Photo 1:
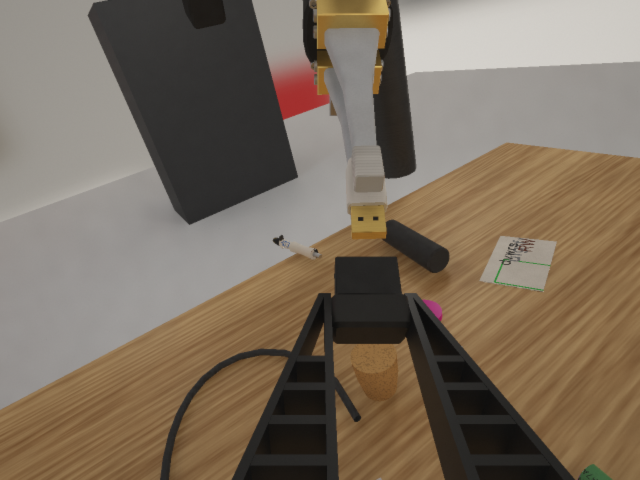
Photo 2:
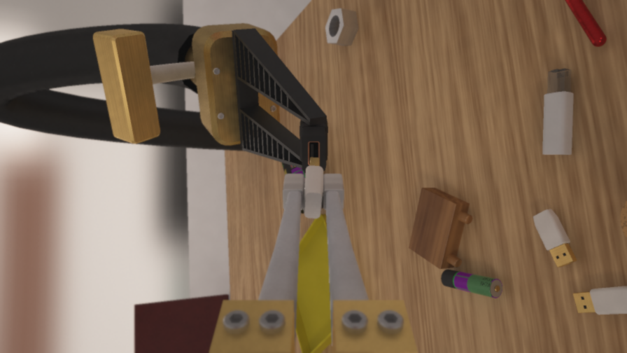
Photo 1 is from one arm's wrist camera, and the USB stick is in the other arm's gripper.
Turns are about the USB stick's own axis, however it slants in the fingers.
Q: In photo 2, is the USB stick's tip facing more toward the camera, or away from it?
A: away
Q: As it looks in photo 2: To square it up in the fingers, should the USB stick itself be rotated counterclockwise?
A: yes
